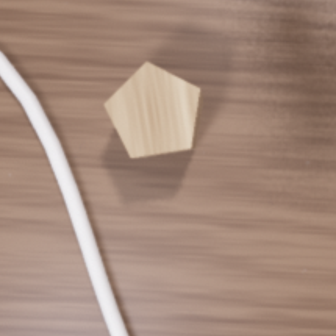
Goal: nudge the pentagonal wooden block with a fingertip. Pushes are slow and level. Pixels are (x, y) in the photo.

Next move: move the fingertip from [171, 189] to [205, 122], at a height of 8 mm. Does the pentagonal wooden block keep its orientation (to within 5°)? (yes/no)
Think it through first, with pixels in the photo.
In the photo, it goes mostly up.
The center of mass is at [160, 115].
The push's line passes right of the center of mass.
Pushing up, right of the center of mass, turns it counterclockwise.
Answer: no
